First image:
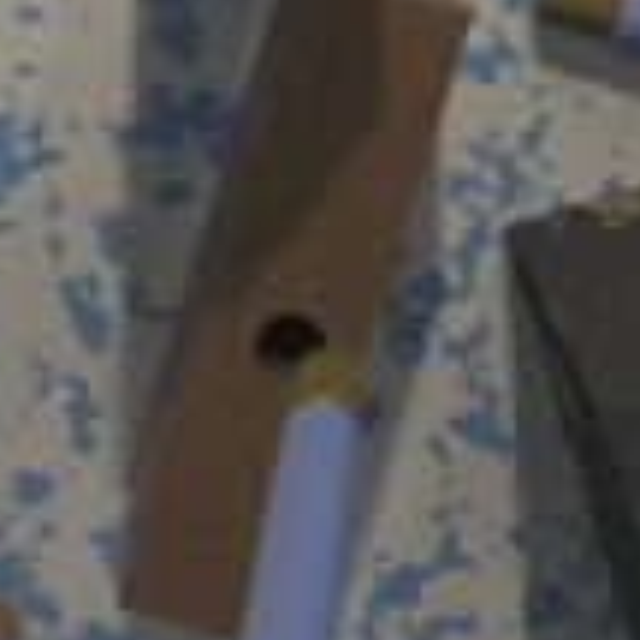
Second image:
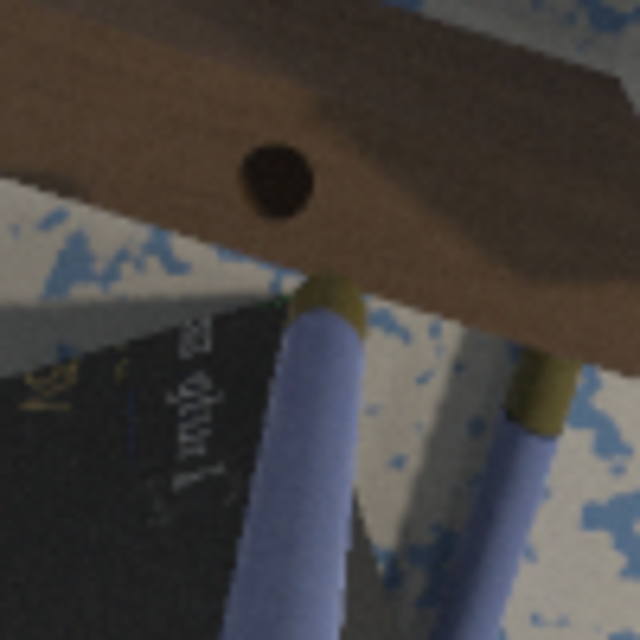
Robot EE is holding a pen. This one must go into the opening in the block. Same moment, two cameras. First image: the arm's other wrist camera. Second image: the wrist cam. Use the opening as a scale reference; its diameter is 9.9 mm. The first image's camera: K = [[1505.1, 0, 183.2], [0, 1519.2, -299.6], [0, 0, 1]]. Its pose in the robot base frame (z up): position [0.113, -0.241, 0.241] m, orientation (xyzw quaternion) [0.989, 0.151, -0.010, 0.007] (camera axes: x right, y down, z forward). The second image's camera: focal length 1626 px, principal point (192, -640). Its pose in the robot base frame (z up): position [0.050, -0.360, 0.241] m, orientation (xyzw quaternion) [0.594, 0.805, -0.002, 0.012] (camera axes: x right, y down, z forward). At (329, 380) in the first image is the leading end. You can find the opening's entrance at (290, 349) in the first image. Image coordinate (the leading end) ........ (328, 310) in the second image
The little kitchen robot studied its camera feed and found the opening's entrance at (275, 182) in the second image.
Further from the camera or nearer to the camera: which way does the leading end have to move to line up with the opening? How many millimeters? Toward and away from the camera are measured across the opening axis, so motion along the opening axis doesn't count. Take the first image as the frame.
further, 5 mm
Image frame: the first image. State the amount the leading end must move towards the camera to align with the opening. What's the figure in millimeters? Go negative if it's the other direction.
-5
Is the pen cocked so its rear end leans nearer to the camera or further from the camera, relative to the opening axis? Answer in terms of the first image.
further
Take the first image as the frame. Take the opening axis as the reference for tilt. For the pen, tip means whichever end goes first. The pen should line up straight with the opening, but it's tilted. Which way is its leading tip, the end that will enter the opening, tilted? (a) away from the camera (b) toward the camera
b
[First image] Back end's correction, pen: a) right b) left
a
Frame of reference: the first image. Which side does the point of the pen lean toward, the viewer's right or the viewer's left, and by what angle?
The viewer's right, 10°
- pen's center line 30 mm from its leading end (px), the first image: (303, 548)
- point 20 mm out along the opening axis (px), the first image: (298, 421)
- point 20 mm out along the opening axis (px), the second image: (280, 273)
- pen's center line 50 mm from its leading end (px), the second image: (291, 561)
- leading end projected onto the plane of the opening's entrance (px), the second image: (318, 212)
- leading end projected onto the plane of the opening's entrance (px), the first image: (318, 309)
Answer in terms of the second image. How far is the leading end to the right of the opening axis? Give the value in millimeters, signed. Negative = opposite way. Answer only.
+5
